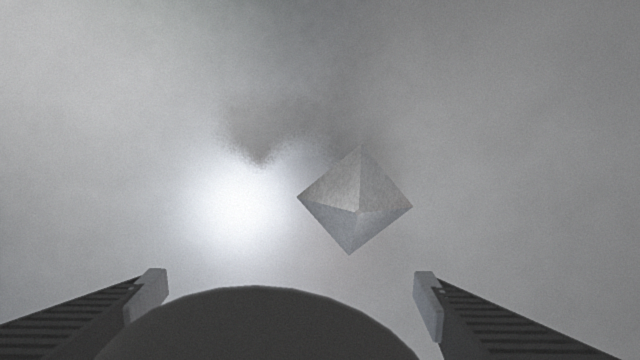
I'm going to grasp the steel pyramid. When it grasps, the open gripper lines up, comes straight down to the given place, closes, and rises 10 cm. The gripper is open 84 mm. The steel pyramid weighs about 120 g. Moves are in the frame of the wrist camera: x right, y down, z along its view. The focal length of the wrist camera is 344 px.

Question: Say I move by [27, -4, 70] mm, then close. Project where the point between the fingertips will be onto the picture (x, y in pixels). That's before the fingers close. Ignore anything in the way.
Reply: [350, 236]

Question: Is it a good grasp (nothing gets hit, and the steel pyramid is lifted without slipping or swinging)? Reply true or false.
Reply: false

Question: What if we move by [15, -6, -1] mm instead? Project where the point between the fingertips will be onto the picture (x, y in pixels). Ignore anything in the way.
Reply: [335, 267]

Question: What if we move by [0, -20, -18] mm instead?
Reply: [285, 233]
